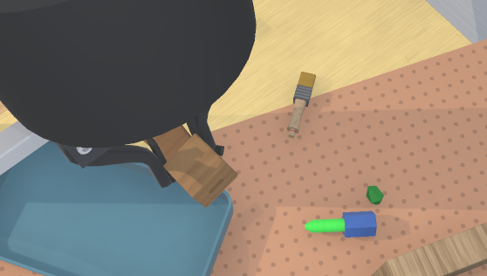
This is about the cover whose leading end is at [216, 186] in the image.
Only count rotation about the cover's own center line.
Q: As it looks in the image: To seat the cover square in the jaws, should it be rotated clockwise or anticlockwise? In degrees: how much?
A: Clockwise, 14 degrees
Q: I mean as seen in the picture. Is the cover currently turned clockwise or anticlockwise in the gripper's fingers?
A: Anticlockwise
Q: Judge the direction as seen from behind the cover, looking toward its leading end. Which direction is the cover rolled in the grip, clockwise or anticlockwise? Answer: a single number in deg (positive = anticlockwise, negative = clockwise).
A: -14
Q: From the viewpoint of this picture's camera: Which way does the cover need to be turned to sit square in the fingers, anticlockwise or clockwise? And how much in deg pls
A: Clockwise, 14 degrees
